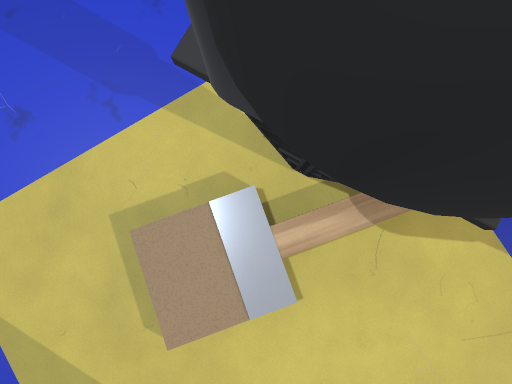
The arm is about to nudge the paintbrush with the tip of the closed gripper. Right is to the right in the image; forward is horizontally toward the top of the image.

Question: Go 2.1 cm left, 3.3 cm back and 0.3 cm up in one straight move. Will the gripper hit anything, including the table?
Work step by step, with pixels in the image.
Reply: Path of the gripper's tip: [304, 163] to [268, 221]
Height above the table: 0.5 cm to 0.8 cm
After 2.9 cm, a finger hits the paintbrush at [262, 209].
Answer: Yes.
